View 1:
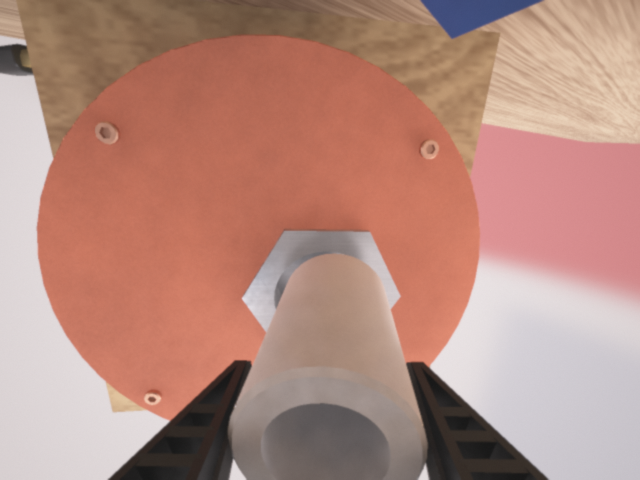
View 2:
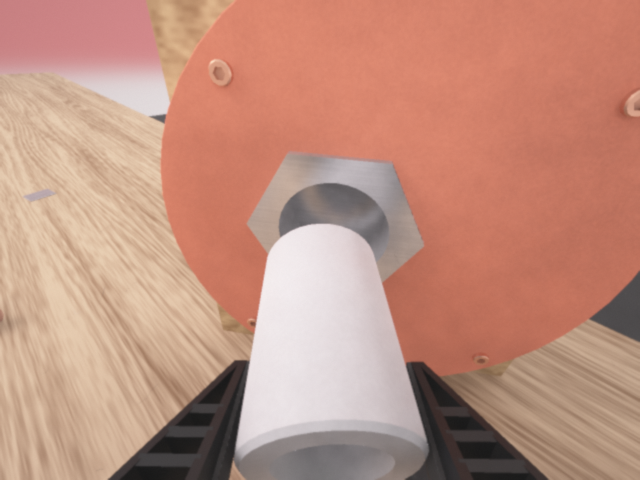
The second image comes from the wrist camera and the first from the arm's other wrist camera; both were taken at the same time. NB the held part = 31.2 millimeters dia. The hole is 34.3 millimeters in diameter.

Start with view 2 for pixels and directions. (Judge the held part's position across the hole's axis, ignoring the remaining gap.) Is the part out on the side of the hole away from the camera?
Yes
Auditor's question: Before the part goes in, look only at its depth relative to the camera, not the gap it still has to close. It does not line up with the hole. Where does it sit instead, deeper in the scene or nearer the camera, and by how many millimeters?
Deeper in the scene, 5.1 mm
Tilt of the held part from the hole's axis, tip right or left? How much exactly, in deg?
Left, 11.3 deg
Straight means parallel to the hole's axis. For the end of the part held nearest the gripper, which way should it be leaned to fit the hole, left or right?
left
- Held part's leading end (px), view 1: (334, 301)
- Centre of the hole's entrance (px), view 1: (324, 297)
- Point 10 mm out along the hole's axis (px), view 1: (328, 313)
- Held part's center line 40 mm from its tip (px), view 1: (327, 413)
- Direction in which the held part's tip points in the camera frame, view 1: [0.08, -0.30, 0.95]
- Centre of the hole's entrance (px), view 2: (332, 234)
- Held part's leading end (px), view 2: (320, 268)
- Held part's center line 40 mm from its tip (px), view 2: (329, 418)
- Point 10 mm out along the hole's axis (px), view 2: (328, 254)
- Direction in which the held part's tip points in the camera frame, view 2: [-0.04, -0.60, 0.80]
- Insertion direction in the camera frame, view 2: [0.16, -0.57, 0.81]
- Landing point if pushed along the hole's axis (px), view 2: (326, 246)
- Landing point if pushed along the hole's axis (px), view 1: (329, 284)
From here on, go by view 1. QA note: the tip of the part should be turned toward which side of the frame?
Left
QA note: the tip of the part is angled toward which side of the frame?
Right
